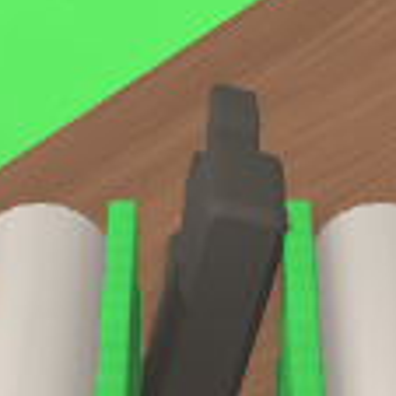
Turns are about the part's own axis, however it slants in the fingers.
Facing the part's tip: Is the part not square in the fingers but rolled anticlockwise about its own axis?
yes
